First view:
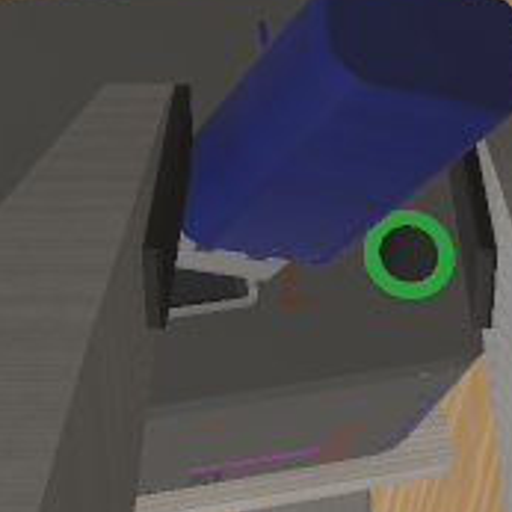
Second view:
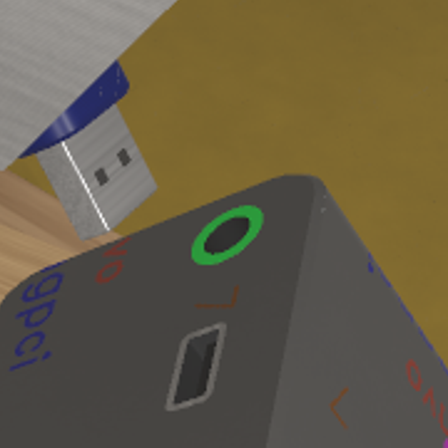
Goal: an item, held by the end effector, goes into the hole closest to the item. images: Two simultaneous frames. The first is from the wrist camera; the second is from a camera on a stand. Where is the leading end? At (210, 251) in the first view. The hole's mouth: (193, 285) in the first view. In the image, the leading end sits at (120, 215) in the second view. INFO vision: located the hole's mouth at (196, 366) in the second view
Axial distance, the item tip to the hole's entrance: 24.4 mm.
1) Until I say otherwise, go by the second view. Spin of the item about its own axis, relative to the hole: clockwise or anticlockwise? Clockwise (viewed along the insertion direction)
clockwise

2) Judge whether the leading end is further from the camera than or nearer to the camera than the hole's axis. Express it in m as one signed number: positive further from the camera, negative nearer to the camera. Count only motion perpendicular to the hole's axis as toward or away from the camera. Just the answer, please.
-0.002

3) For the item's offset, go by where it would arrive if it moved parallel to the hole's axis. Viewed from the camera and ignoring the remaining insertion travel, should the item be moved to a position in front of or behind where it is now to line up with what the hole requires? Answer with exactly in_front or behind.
behind

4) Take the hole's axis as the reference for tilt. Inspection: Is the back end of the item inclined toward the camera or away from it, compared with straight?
The back end is inclined 16° away from the camera.

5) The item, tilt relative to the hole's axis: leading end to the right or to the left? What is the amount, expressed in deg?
10° left

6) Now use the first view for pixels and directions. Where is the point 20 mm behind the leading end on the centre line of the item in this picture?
(295, 168)

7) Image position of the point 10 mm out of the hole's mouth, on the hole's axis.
(196, 256)

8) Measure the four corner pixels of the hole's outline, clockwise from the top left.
(137, 272), (242, 257), (249, 297), (142, 313)

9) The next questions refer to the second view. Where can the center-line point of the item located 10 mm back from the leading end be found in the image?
(81, 139)

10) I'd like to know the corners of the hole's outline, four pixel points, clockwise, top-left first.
(188, 339), (220, 328), (205, 395), (172, 406)

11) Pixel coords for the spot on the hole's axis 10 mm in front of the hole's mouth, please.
(154, 311)

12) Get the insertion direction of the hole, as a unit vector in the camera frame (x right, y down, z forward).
[0.58, 0.63, 0.52]

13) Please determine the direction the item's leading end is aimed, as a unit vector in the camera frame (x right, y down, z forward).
[0.47, 0.83, 0.29]

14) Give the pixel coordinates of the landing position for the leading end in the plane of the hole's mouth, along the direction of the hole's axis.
(226, 355)

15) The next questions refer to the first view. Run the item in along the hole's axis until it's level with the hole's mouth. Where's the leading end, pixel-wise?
(200, 321)
